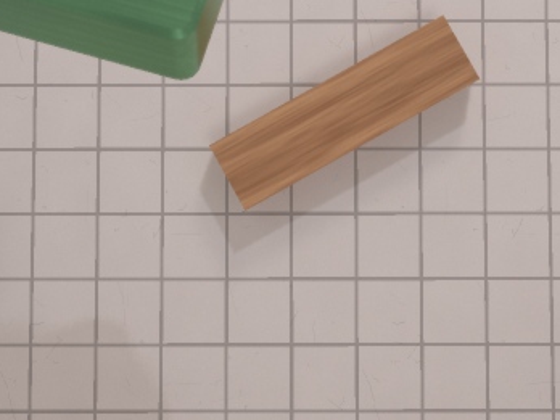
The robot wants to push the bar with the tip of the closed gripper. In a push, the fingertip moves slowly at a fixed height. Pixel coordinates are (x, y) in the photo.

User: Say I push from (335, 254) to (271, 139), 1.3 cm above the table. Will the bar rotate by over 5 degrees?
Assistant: Yes
